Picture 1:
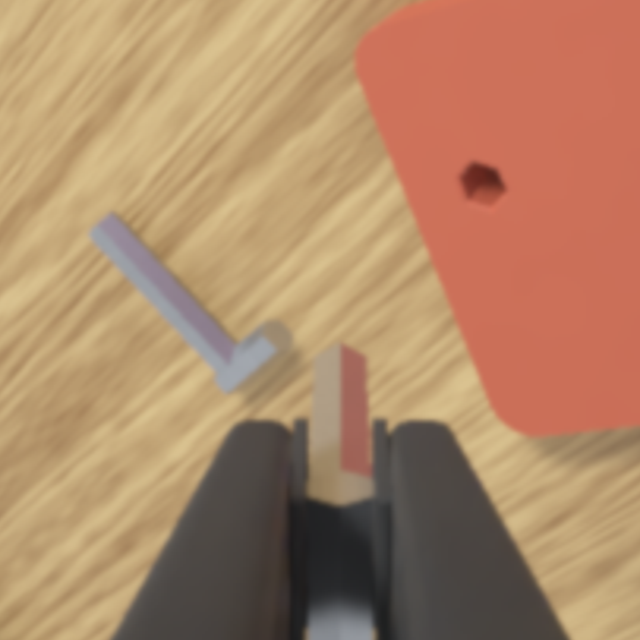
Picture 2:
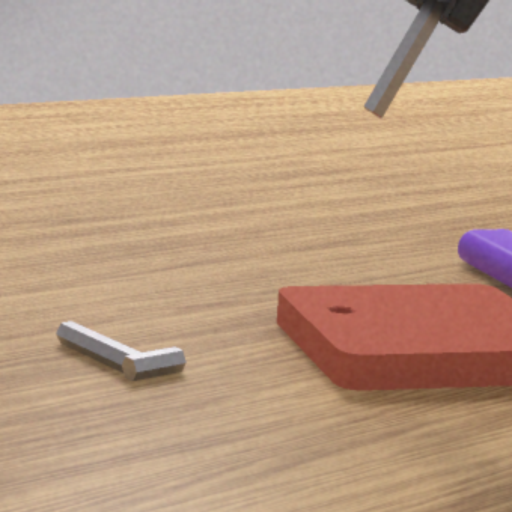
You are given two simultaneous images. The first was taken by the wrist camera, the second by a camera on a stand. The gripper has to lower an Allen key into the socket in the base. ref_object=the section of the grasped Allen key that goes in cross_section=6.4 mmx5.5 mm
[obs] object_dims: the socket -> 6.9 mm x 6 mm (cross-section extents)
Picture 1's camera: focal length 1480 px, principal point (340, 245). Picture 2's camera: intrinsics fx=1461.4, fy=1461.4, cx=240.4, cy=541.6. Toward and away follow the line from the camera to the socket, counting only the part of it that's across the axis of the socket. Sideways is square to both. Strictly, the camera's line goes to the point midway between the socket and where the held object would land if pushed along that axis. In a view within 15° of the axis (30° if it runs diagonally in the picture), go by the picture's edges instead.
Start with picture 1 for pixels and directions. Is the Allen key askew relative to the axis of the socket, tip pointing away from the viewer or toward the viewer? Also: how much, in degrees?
24° away

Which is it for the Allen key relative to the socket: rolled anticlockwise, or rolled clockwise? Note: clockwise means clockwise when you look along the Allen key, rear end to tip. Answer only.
Clockwise

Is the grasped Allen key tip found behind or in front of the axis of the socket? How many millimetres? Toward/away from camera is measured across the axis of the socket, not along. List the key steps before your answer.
Picture 1: tip at (340, 368), socket at (481, 186)
Picture 2: tip at (372, 113), socket at (341, 309)
Let g be the gap along the axis, d the offset away from picture 1's camera, and s the offset to the right in picture 1
s ≈ 1.9 mm
In picture 1 it looks 24.5 mm out along the axis: 0.54 g + 0.84 d - 0.01 s = 24.5
In picture 2 it looks 49.2 mm out along the axis: 0.97 g - 0.2 d - 0.17 s = 49.2
Solving: g = 50.4 mm, d = -3.2 mm
Final answer: 3.2 mm in front

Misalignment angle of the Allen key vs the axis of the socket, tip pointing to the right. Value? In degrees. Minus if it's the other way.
-15
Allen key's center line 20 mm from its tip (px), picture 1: (340, 451)
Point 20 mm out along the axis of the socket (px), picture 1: (423, 251)
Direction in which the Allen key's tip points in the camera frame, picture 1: [0.00, -0.31, 0.95]
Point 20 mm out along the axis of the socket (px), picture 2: (347, 234)
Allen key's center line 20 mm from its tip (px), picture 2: (414, 40)
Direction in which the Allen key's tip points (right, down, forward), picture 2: [-0.50, 0.82, 0.26]
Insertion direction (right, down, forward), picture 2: [-0.05, 0.91, 0.41]
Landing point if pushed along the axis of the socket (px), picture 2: (355, 309)
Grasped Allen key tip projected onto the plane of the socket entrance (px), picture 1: (507, 179)
